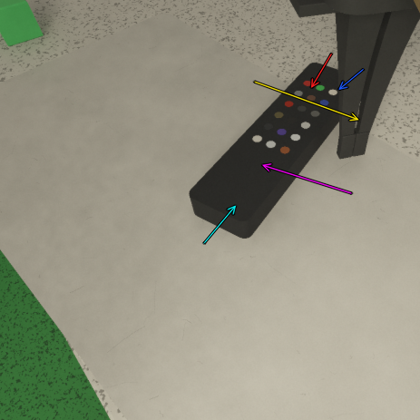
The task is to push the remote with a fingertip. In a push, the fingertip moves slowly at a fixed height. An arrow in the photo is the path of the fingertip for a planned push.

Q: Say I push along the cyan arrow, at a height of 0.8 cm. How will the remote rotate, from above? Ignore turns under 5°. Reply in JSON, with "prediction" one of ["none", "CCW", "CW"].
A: {"prediction": "none"}
